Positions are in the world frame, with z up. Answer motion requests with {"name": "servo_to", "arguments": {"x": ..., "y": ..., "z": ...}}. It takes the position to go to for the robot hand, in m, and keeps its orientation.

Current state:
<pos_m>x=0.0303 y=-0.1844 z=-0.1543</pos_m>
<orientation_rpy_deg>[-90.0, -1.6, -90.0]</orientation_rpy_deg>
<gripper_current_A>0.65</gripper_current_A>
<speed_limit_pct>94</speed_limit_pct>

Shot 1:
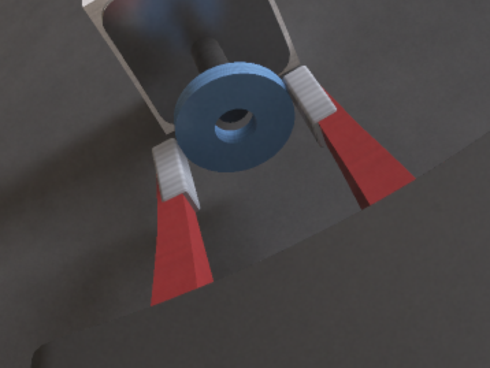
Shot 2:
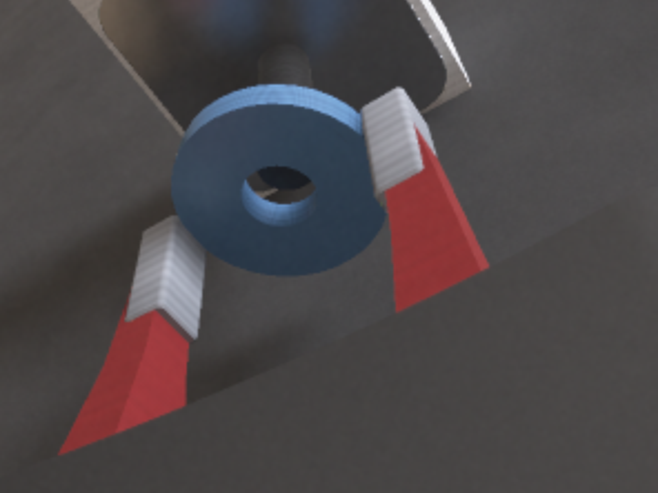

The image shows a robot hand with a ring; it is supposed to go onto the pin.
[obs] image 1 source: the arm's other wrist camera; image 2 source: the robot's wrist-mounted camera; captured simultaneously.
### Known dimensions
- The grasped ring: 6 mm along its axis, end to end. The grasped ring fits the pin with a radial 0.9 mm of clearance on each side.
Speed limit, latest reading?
94%
